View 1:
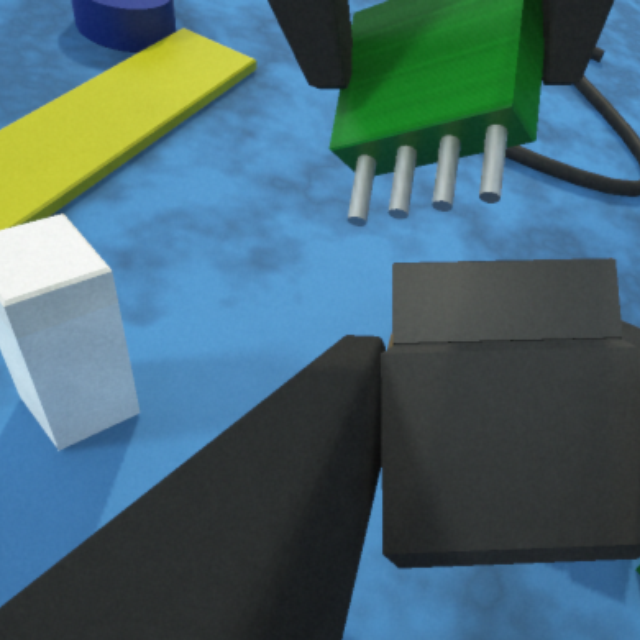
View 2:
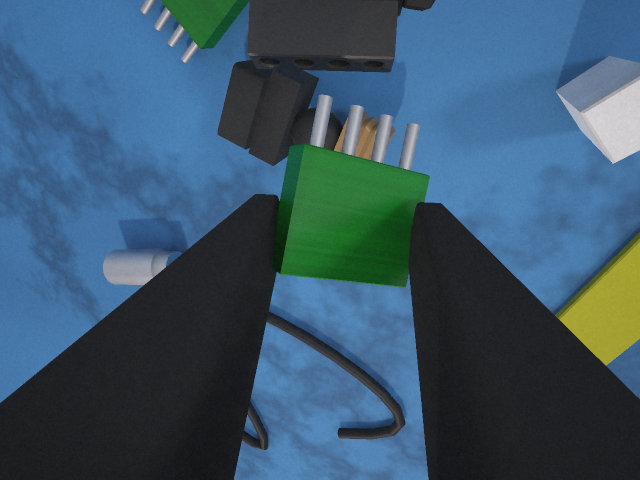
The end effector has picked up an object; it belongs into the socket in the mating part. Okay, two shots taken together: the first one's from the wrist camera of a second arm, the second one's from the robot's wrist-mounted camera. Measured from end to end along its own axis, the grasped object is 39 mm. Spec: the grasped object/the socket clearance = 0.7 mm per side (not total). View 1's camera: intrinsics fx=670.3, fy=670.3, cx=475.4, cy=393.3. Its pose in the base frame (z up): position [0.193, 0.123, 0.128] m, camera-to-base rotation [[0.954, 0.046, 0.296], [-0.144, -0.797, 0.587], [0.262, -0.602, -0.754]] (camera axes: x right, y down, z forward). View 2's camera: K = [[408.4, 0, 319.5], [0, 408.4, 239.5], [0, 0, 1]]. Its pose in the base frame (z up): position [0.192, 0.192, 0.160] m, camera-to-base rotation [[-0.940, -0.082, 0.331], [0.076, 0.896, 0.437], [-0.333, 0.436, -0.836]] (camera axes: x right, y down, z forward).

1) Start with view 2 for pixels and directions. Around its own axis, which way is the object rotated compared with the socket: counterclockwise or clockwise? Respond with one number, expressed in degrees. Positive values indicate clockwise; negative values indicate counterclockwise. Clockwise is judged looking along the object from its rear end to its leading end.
29
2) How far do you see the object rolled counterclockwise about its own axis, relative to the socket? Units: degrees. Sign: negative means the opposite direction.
-29
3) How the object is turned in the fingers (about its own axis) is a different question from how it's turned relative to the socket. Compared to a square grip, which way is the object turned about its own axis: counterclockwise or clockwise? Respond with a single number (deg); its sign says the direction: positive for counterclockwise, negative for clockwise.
-28
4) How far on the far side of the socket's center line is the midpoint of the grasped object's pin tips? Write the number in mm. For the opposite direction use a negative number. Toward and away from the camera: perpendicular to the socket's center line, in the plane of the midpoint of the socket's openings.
0
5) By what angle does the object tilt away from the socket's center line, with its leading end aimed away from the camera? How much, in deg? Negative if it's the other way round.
-2
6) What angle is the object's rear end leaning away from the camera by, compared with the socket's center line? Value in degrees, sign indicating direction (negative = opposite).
2
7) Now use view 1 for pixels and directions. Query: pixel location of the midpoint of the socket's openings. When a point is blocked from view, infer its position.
(502, 270)
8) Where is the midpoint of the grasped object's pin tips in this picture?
(419, 210)
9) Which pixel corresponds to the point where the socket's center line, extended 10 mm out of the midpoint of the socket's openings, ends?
(499, 210)
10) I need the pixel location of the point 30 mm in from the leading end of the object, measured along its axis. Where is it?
(442, 48)
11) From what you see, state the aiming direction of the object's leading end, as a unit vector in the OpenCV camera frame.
[-0.10, 0.96, -0.26]
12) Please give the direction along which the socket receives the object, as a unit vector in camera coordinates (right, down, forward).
[0.04, 0.98, -0.22]
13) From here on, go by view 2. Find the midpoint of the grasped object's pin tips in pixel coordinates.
(372, 111)
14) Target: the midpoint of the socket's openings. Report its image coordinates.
(321, 64)
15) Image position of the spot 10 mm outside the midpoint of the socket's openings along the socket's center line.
(319, 108)
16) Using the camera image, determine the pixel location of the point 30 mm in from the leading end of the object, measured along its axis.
(346, 239)
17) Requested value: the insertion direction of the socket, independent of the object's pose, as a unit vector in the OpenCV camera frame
[0.05, -1.00, -0.05]
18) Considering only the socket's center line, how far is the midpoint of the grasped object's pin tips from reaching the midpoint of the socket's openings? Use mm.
10 mm
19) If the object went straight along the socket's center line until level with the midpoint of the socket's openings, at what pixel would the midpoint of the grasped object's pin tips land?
(374, 65)
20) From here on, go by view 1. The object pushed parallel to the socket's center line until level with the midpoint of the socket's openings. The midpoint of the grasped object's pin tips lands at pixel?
(421, 273)
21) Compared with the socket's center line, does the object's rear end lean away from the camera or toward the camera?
away
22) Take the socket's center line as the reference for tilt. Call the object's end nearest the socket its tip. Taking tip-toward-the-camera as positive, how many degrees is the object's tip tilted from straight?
2 degrees
